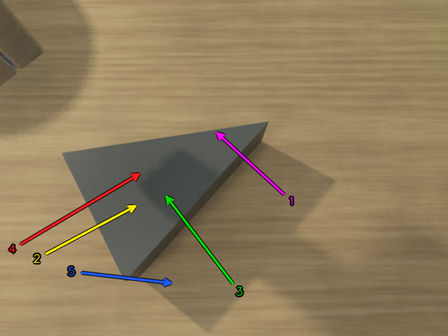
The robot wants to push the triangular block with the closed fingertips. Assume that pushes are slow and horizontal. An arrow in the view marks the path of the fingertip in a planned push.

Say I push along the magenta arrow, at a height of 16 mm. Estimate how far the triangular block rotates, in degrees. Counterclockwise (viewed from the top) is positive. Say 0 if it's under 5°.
26
